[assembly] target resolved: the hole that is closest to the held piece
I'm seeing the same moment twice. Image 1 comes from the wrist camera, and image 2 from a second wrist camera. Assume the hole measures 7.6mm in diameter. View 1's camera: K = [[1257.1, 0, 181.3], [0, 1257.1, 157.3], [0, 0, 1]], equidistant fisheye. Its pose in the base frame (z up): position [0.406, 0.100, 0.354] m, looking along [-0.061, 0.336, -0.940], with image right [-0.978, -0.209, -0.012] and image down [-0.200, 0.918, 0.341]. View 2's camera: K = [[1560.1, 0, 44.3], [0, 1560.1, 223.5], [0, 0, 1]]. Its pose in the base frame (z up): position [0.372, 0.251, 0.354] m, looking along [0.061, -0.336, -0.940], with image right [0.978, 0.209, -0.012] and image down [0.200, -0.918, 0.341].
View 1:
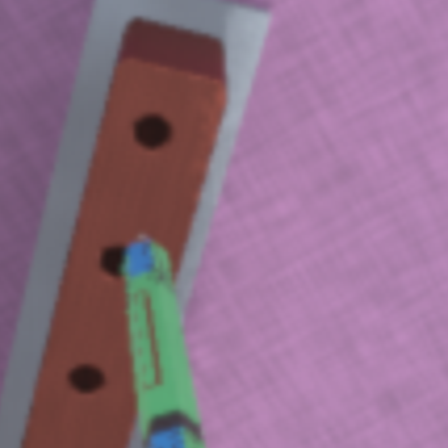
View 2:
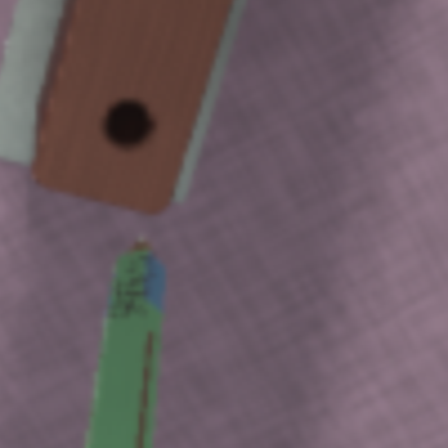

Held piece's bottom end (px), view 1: [141, 235]
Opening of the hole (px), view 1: [151, 133]
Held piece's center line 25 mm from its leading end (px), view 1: [150, 294]
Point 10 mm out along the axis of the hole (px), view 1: [149, 150]
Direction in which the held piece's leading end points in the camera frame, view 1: [-0.08, -0.28, 0.96]
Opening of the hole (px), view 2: [128, 124]
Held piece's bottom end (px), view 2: [143, 237]
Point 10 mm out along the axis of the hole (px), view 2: [131, 142]

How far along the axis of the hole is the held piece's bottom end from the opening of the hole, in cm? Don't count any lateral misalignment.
Unclear from this far: probably 3.50 to 6.10 cm. A closer look would help.
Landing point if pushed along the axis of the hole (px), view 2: [127, 124]
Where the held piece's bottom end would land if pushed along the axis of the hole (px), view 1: [152, 133]

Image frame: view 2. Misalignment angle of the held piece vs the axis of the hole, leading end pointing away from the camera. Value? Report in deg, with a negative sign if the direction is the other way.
-3

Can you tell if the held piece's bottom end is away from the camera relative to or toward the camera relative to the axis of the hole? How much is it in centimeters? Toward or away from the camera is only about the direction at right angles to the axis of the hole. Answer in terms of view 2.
0.00 cm

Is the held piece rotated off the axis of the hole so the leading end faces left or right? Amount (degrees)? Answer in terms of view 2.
6° right

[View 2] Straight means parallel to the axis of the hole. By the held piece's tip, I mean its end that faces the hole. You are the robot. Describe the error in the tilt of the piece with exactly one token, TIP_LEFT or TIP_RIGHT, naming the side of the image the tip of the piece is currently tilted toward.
TIP_RIGHT
